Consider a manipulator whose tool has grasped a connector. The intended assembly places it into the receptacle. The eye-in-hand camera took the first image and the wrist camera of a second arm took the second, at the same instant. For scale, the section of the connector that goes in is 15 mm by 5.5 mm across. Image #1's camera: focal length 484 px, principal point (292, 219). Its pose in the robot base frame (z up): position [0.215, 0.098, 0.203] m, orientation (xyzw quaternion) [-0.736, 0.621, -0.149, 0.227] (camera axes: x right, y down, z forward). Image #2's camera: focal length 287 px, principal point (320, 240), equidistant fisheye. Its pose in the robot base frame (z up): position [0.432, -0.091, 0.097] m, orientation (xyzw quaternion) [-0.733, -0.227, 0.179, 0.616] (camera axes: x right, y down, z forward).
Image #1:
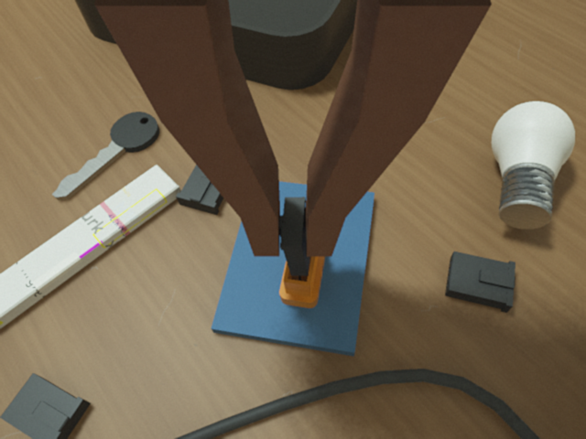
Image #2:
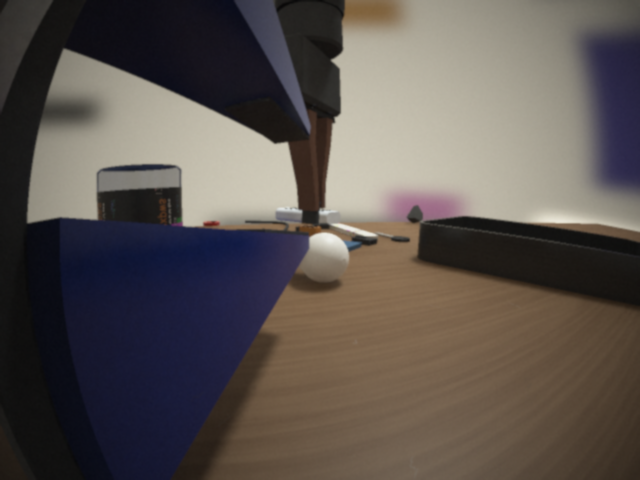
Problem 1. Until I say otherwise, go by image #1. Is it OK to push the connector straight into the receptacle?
No. Tilt the connector's back end 3.8 deg right, pivoting on its leading end. Twist it 6.8 deg clockwise, as seen from its back end. Then slide it straight in.
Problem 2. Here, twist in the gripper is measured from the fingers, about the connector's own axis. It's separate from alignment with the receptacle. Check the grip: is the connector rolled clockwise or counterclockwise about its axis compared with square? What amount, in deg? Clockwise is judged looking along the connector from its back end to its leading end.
Clockwise, 3.9 deg
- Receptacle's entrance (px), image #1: (301, 258)
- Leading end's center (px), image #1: (301, 254)
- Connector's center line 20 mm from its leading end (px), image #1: (293, 222)
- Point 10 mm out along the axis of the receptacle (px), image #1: (299, 243)
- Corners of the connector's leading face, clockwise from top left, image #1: (294, 234), (311, 234), (308, 276), (291, 276)
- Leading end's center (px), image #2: (310, 223)
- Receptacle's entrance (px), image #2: (310, 226)
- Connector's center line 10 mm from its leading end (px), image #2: (310, 212)
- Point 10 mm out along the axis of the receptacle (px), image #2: (310, 215)
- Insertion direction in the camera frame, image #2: [-0.02, 0.98, 0.18]
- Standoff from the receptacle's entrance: 2.4 mm
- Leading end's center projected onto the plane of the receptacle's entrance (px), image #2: (310, 226)
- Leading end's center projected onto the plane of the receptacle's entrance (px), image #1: (301, 258)
